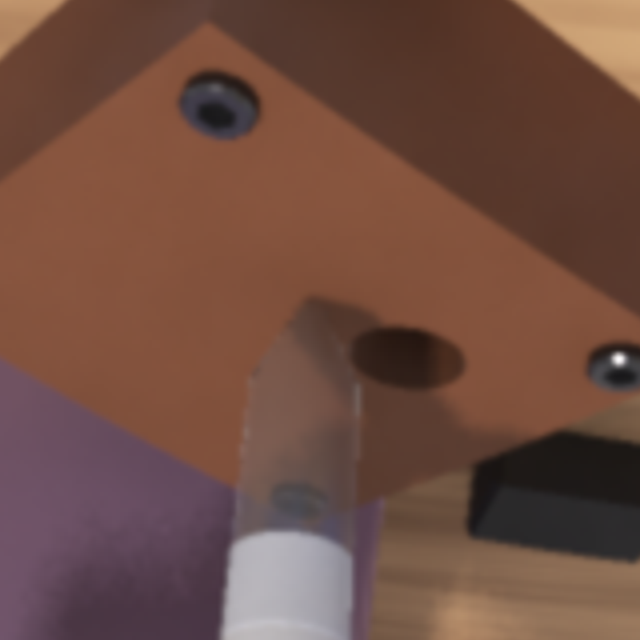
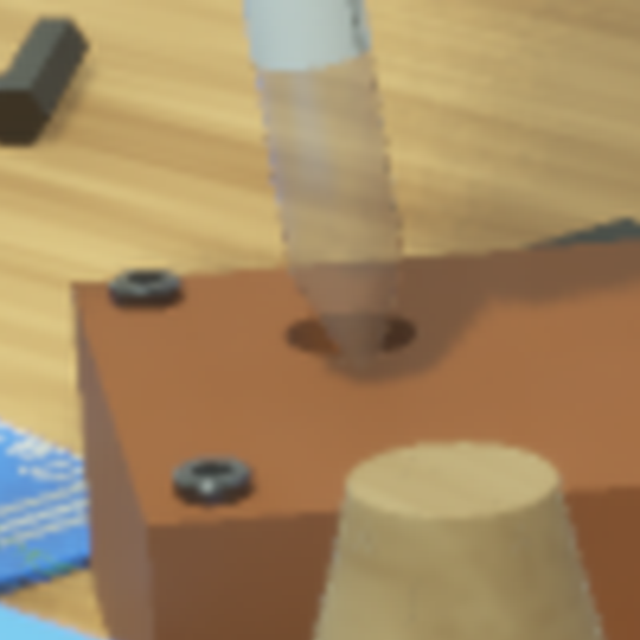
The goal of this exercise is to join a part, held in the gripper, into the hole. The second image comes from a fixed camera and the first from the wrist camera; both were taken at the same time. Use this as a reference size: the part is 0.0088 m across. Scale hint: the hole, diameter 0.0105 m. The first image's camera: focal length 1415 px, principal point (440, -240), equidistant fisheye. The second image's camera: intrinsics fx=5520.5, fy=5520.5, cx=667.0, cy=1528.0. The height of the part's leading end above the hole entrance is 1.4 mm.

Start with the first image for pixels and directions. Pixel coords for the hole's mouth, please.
(406, 359)
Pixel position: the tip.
(311, 311)
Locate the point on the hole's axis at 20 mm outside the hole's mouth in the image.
(376, 558)
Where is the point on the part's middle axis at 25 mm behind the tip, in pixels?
(290, 571)
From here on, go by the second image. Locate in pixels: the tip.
(363, 365)
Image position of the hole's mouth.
(351, 334)
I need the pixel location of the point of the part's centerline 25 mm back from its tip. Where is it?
(309, 38)
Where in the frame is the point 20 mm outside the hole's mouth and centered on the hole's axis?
(339, 78)
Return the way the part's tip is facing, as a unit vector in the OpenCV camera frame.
[0.13, 0.86, 0.50]
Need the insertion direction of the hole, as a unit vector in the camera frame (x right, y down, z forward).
[0.01, 0.85, 0.52]
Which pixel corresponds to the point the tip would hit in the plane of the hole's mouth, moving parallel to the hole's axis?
(363, 383)
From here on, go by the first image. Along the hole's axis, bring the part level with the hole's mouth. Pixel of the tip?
(313, 298)
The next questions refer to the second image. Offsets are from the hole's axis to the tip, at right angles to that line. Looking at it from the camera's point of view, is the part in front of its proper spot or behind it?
front
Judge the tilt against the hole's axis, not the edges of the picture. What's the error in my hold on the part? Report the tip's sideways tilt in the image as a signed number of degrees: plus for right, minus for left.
7°
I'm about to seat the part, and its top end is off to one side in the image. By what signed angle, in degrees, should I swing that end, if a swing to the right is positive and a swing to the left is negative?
7°
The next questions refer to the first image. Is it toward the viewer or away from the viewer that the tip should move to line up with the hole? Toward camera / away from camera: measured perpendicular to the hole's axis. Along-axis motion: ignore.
Away
